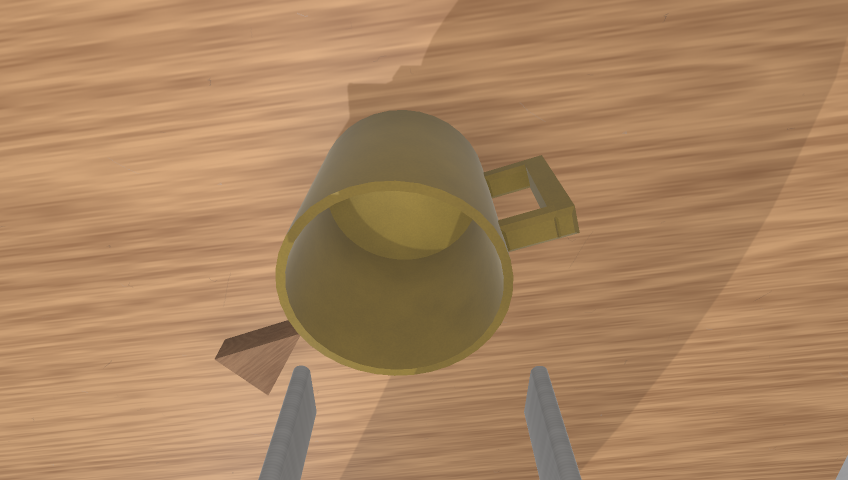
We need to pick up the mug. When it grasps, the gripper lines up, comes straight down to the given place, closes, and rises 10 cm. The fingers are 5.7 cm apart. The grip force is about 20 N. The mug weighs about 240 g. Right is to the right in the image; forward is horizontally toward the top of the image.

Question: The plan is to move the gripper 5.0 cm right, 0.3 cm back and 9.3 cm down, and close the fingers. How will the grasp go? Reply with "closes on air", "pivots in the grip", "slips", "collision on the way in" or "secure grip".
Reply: secure grip

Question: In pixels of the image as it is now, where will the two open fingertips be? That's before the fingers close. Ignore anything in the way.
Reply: (469, 230) and (597, 231)

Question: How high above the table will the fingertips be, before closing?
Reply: 4.5 cm

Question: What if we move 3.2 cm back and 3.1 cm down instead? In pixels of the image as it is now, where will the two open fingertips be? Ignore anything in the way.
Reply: (341, 385) and (499, 385)

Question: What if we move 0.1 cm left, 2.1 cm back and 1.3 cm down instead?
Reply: (325, 403) and (506, 403)

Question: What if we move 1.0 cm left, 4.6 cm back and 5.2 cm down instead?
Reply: (326, 370) and (464, 370)

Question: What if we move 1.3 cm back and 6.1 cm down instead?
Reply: (348, 293) and (493, 294)

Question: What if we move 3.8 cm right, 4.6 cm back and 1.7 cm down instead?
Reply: (447, 444) and (609, 443)

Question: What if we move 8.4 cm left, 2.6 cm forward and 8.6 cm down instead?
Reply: (138, 177) and (281, 178)

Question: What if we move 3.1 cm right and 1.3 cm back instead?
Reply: (428, 420) and (630, 421)
